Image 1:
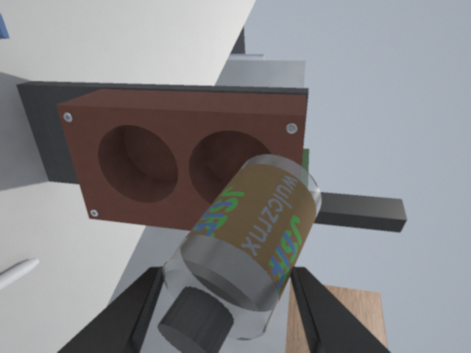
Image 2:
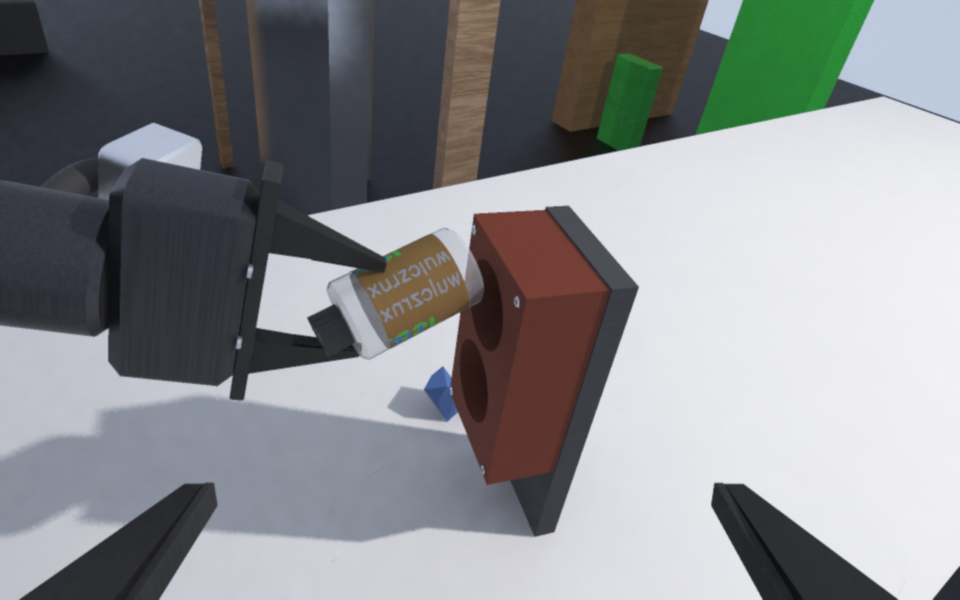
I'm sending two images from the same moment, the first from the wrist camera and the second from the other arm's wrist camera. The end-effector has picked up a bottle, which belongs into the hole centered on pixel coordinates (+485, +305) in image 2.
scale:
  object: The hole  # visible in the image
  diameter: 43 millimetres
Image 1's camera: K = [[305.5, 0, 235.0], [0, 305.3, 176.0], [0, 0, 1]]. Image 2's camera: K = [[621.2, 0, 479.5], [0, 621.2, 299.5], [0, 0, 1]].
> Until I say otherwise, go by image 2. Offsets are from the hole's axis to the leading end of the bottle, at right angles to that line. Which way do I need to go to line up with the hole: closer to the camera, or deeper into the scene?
Deeper into the scene.
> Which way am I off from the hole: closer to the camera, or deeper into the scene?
Closer to the camera.
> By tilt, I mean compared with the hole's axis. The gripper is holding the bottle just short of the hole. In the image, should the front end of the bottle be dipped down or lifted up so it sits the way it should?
down
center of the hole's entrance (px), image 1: (232, 174)
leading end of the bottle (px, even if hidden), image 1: (280, 187)
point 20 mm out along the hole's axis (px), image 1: (221, 195)
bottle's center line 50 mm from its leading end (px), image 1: (219, 286)
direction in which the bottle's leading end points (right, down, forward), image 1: [0.47, -0.59, 0.66]
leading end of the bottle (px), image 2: (464, 263)
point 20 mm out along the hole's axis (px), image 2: (443, 309)
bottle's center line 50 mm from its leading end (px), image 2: (360, 315)
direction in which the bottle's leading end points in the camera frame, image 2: [0.85, -0.45, 0.29]
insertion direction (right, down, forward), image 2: [0.94, -0.10, 0.33]
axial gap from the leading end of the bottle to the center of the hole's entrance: 12.4 mm
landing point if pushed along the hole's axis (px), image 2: (491, 261)
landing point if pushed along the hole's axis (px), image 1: (282, 174)
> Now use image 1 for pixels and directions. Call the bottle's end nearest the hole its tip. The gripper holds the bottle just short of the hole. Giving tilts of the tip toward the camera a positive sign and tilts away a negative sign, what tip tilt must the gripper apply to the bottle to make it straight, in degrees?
-16°
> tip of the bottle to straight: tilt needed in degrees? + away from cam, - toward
+16°
